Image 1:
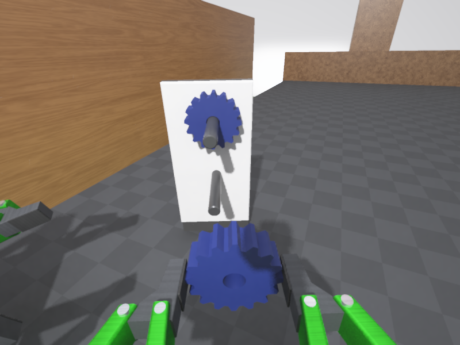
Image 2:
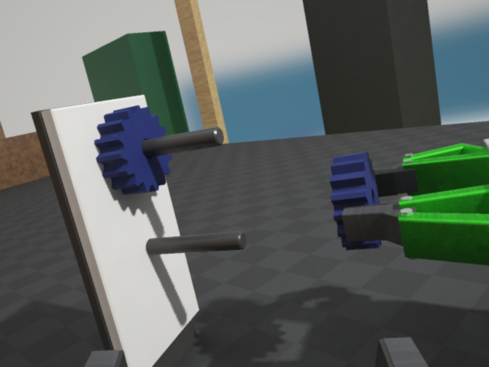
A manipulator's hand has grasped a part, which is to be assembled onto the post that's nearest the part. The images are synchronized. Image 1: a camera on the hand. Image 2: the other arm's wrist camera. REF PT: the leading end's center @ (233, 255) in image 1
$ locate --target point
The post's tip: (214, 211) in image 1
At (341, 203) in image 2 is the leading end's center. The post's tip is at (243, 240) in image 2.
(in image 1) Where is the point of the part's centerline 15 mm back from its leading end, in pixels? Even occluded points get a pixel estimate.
(234, 279)
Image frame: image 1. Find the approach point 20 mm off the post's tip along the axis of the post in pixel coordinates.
(213, 229)
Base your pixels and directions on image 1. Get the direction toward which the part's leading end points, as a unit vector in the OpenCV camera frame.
[-0.01, -0.46, 0.89]
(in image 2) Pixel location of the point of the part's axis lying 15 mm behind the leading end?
(371, 199)
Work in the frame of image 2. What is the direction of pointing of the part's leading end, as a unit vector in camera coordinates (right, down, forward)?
[-0.91, 0.13, 0.40]
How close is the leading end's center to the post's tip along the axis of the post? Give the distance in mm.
53.7 mm
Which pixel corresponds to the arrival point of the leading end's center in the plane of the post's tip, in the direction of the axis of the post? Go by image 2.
(247, 212)
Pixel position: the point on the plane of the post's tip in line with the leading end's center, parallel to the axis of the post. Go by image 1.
(230, 199)
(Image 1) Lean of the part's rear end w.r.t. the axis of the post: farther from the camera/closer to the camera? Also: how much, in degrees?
closer, 1.3°
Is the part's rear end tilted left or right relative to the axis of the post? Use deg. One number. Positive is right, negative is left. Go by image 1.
-0.5
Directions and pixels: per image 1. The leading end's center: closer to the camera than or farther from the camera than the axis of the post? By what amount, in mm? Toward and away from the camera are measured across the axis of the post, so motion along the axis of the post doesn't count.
closer, 12.3 mm
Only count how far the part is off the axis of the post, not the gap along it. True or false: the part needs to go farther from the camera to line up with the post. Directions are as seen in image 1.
True
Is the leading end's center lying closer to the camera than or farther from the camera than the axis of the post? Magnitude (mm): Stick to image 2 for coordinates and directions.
farther, 8.8 mm
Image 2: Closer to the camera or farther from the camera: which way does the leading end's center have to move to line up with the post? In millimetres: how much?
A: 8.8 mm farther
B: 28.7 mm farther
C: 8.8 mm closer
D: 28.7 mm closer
C
